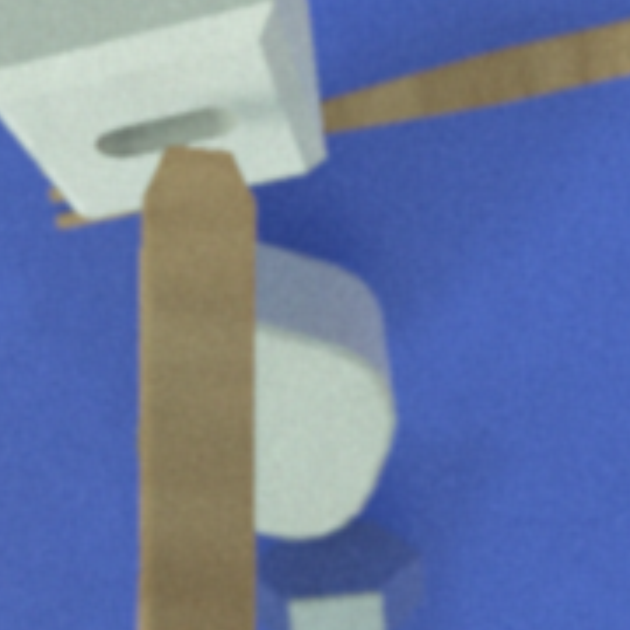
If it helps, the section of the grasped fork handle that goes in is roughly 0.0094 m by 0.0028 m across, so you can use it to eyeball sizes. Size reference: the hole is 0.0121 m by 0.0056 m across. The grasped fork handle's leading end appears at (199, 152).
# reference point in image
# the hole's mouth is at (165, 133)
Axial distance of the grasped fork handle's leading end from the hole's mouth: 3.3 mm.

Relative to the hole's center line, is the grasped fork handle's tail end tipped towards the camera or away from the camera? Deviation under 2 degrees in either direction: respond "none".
none
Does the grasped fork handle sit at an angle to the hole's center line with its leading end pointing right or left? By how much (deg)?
6 degrees right
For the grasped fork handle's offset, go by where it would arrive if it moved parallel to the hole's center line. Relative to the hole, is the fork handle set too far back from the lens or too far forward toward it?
Too far forward toward the lens, 3 mm.
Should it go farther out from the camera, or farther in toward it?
Farther out from the camera, 3 mm.
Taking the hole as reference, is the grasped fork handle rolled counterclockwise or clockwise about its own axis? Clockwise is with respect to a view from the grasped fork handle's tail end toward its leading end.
clockwise
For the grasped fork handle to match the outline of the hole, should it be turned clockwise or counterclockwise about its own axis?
counterclockwise
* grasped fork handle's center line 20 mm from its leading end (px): (198, 399)
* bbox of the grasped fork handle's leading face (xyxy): [164, 145, 232, 158]
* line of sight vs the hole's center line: 64 degrees
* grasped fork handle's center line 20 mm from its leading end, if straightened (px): (226, 396)
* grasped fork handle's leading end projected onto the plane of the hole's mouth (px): (194, 112)
